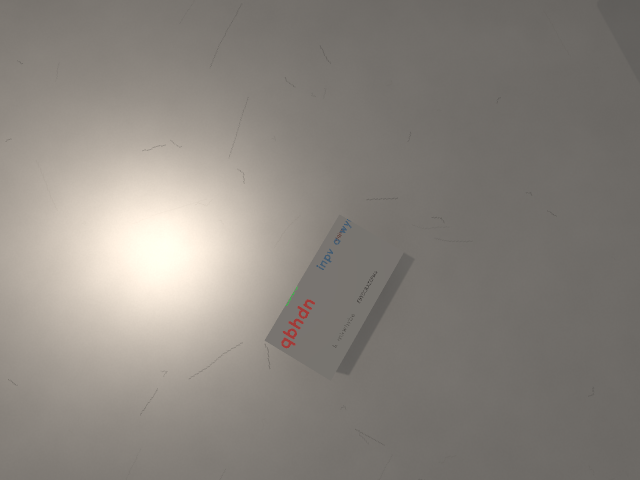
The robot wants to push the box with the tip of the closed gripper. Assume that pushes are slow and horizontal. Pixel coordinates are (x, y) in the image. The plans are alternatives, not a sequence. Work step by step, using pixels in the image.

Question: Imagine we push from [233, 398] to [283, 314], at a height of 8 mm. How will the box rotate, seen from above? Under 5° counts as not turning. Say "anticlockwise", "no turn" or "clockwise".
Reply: Center of mass: [334, 295]
Looking along the push, its line passes 16 mm left of the center of mass.
Pushing on the left turns it clockwise.
Answer: clockwise

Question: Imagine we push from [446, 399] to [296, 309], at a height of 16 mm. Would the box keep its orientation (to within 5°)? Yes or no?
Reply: Center of mass: [334, 295]
Looking along the push, its line passes 14 mm left of the center of mass.
Pushing on the left turns it clockwise.
Answer: No

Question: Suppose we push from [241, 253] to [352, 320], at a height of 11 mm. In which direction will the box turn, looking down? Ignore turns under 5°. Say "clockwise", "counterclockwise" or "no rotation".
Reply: Center of mass: [334, 295]
Looking along the push, its line passes 6 mm right of the center of mass.
Pushing on the right turns it counterclockwise.
Answer: counterclockwise

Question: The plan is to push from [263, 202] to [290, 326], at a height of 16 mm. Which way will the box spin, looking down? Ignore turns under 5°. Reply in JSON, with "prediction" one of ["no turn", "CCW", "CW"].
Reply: Center of mass: [334, 295]
Looking along the push, its line passes 22 mm right of the center of mass.
Pushing on the right turns it counterclockwise.
Answer: {"prediction": "CCW"}

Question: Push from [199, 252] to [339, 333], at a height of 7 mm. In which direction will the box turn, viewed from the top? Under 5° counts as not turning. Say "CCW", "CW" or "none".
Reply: Center of mass: [334, 295]
Looking along the push, its line passes 14 mm right of the center of mass.
Pushing on the right turns it counterclockwise.
Answer: CCW
